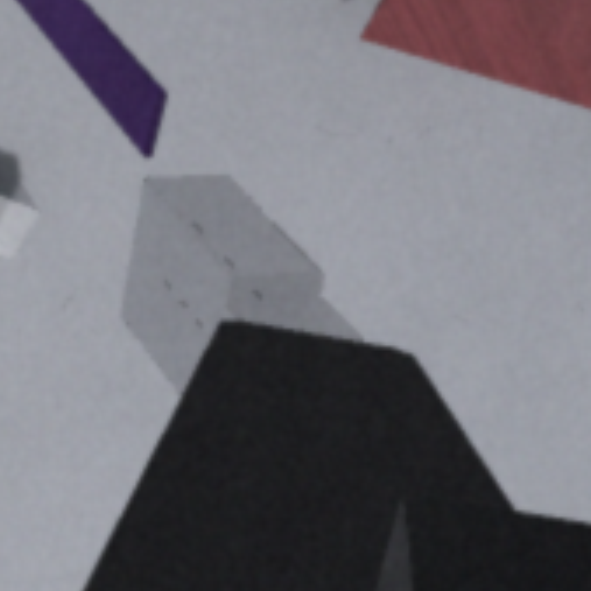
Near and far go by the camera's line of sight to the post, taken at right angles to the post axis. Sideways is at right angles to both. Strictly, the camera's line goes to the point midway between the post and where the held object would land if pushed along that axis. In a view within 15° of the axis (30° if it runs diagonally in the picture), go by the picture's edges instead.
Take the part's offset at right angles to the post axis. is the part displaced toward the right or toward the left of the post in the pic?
toward the left

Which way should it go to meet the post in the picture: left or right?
Right

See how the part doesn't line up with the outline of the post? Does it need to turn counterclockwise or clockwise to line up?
clockwise

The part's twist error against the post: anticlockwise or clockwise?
The twist error is anticlockwise.

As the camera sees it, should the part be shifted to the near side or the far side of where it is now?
the near side

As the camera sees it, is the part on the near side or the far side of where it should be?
the far side
